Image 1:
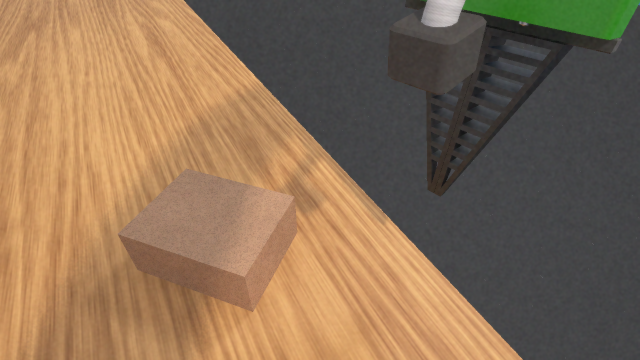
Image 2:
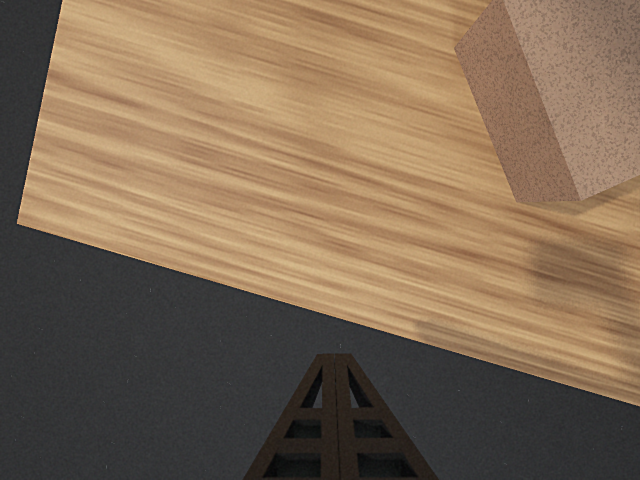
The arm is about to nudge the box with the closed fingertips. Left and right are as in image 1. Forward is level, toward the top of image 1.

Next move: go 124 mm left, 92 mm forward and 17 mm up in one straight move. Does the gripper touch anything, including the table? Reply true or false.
false
